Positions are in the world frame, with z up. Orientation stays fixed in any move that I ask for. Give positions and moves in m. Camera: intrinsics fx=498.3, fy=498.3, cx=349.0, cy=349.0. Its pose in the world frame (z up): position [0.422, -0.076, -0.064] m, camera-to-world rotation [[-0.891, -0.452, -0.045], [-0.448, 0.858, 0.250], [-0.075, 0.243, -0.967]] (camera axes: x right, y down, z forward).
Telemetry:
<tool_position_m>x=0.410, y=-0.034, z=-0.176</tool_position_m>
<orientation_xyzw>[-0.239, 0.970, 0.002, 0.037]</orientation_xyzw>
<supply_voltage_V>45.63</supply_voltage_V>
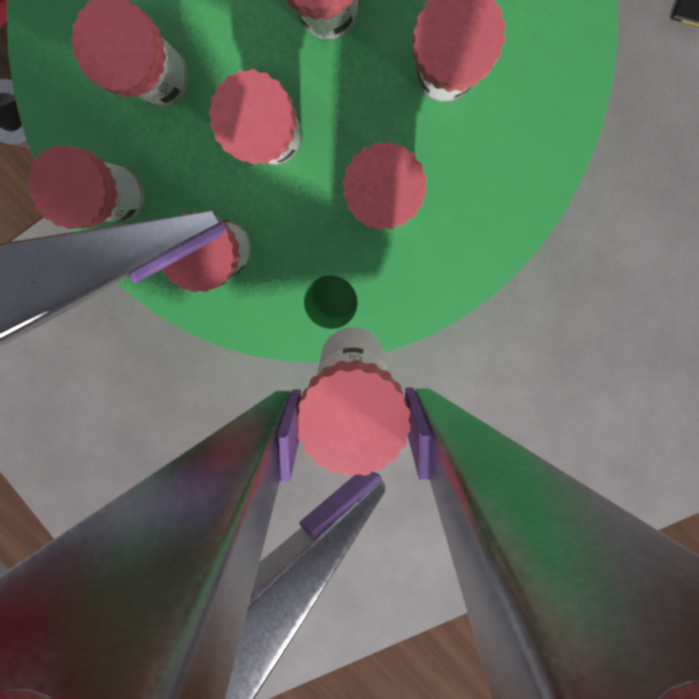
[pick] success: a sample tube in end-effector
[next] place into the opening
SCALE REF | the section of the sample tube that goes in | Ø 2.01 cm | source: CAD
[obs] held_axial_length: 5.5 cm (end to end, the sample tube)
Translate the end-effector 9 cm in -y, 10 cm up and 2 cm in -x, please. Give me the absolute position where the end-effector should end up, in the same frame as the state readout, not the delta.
x=0.390, y=-0.124, z=-0.076
